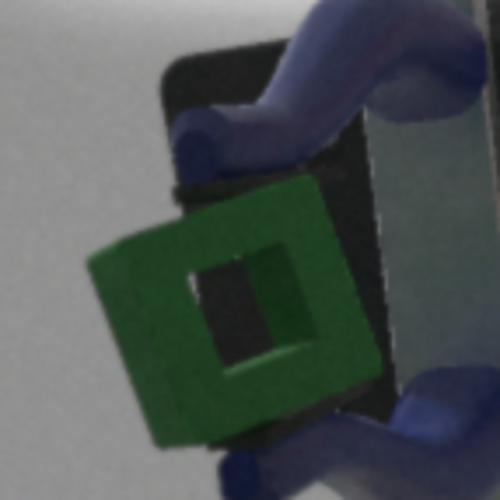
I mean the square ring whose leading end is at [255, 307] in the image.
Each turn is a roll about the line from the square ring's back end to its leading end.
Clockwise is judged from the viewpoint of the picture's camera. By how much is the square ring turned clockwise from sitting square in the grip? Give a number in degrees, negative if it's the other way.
-11
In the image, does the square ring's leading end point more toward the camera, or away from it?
Toward
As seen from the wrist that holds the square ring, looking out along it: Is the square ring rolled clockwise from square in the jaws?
Yes
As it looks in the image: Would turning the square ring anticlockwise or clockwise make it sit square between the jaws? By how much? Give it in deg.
11° clockwise
